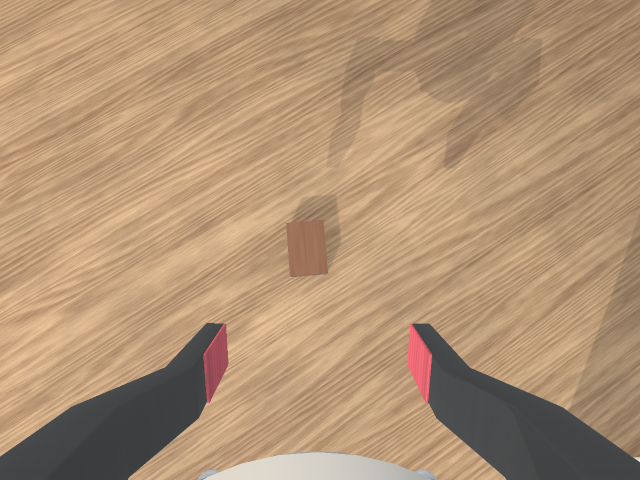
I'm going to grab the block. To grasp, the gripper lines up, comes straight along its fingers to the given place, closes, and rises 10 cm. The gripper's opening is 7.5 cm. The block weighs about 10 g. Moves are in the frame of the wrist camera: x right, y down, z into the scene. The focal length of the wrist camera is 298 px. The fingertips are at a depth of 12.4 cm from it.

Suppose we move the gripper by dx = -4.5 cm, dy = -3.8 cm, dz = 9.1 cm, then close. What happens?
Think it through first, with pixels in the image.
Open fingertips: (204, 247) and (308, 247)
Their height above the table: 0.8 cm
Way in: a finger hits the block at (309, 265).
Answer: A finger hits the block on the way in.

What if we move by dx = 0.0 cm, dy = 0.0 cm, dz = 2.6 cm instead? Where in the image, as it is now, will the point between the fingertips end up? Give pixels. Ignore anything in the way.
(318, 326)

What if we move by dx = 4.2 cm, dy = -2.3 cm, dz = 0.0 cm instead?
(418, 288)

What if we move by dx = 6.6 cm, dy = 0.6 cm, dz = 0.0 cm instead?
(476, 360)

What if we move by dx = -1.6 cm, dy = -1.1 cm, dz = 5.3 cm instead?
(292, 294)

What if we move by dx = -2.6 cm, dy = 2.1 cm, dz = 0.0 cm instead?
(254, 395)

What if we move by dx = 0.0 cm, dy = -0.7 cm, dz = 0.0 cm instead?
(318, 327)

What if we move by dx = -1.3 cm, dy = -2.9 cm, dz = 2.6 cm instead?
(292, 268)
